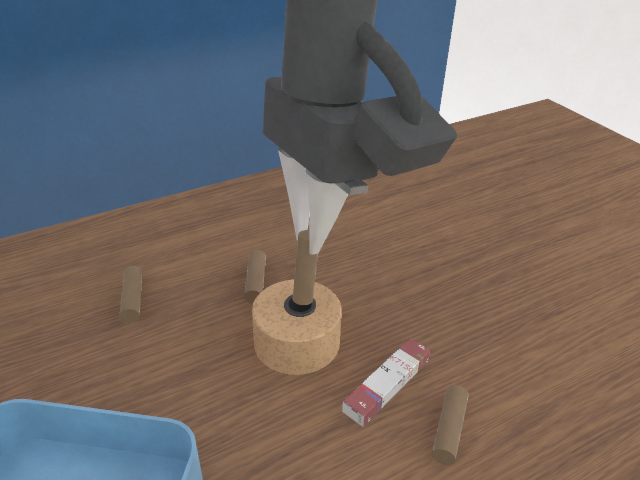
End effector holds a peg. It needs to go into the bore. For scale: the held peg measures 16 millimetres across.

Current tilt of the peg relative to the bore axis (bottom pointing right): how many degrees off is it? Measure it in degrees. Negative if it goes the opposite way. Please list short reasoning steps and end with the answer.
Bottom at [302, 299]
50 mm back along its center line: [308, 243]
If it were straight, that would be at [302, 248]
The difference has a component of 5.6 px right
At about 1.36 px/mm, that's 5.6 / 1.36 = 4.1 mm
Its top leans asin(4.1 / 50) = 5° that way, so its bottom points left
=> -5
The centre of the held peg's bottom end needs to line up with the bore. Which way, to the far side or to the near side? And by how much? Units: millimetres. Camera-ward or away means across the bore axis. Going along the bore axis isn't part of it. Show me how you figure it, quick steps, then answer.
Bottom at [302, 299], bore at [300, 303]
Gap along the axis ≈ 5.2 mm
Pushed straight in, it lands at [302, 304]
Its miss has a component of 0.3 px to the near side
Scale that way ≈ 0.88 px/mm
Offset = 0.3 / 0.88 = 0.3 mm
=> Far side, 0.3 mm
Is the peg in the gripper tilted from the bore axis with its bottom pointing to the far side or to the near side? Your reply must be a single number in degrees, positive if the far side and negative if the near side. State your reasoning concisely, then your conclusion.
If it were straight, the peg would be seen about 47° from end-on
It's seen about 55° from end-on
Its top leans 55 - 47 = 8° to the far side, so its bottom points to the near side
=> -8
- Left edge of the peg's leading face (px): [292, 298]
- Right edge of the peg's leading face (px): [312, 299]
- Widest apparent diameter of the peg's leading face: 20 px
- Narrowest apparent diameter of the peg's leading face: 12 px
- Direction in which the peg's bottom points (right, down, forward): [-0.10, 0.87, 0.49]
